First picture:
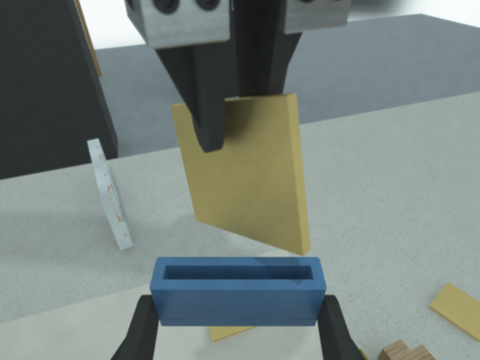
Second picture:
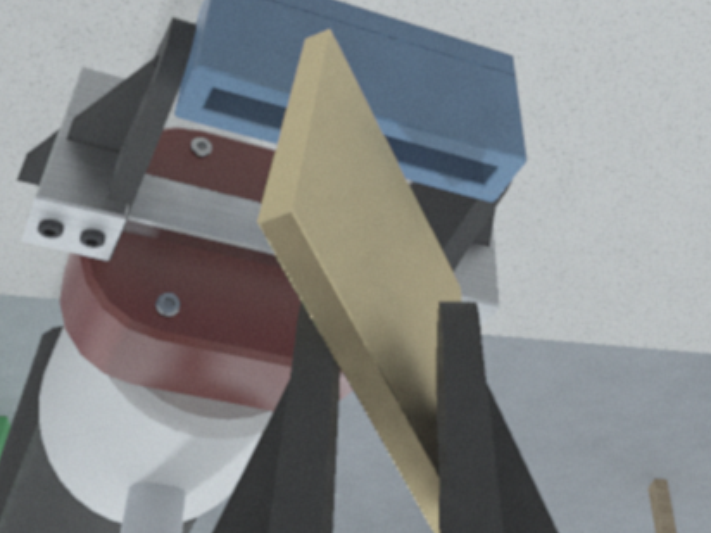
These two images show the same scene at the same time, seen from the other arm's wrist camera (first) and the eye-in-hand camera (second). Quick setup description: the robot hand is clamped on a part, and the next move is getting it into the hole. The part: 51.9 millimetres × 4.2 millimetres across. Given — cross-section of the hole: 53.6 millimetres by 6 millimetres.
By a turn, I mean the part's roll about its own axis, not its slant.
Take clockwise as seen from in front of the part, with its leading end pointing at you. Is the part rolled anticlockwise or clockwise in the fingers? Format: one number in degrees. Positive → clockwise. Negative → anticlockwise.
25

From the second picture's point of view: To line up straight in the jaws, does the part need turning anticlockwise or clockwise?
clockwise

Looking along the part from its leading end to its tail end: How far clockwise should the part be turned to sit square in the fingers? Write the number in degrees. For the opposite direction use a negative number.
-25

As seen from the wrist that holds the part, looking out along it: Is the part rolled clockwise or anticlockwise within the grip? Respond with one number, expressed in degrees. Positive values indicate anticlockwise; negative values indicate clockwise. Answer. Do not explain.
25
